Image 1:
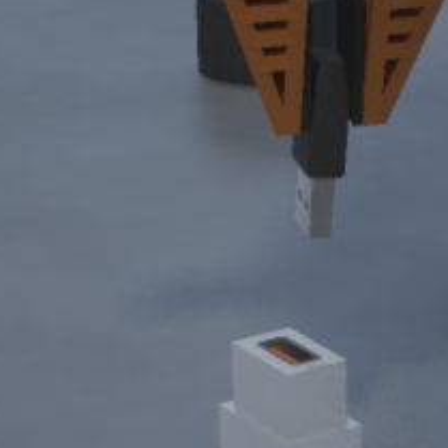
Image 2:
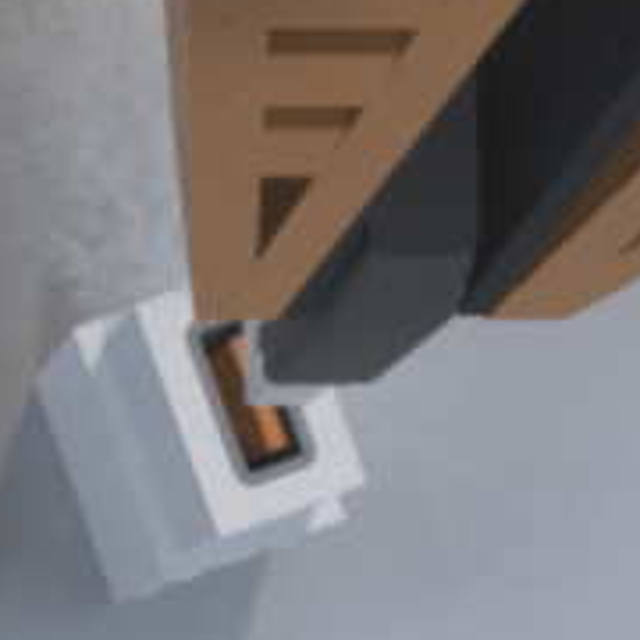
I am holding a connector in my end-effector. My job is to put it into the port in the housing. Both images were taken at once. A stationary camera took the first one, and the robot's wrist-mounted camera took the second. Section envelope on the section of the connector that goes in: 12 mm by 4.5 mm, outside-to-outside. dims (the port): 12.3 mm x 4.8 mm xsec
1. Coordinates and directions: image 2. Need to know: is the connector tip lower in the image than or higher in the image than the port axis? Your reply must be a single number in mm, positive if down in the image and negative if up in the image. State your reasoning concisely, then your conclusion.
Leading end at [277, 318], port at [250, 394]
Gap along the axis ≈ 24.0 mm
Pushed straight in, it lands at [189, 389]
Its miss has a component of 5.0 px up in the image
Scale that way ≈ 12.27 px/mm
Offset = 5.0 / 12.27 = 0.4 mm
So: -0.4

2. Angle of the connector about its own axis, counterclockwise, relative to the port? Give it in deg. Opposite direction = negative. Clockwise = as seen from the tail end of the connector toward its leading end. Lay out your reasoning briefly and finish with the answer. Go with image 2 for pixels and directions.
Across its leading end, its midline runs from [243, 319] to [311, 317]
Matched to the port, that would run from [245, 330] to [309, 305]
So it's rolled about 20° clockwise
So: -20

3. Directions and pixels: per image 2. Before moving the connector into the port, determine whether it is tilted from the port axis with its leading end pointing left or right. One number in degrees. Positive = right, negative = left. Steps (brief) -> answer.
Leading end at [277, 318]
30 mm back along its center line: [403, 172]
If it were straight, that would be at [451, 176]
The difference has a component of 46.6 px left
At about 19.68 px/mm, that's 46.6 / 19.68 = 2.4 mm
Its tail end leans asin(2.4 / 30) = 5° that way, so its leading end points right
So: 5
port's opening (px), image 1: [288, 350]
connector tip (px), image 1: [313, 228]
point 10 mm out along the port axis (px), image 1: [287, 301]
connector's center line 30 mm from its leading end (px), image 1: [324, 72]
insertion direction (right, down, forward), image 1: [-0.03, 0.96, 0.29]
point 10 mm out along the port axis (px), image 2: [288, 367]
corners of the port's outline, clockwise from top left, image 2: [196, 333], [252, 313], [304, 454], [248, 475]
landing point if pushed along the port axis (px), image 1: [314, 348]

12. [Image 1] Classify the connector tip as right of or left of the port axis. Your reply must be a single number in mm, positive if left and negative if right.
-4.9

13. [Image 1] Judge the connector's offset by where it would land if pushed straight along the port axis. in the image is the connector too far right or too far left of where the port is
too far right
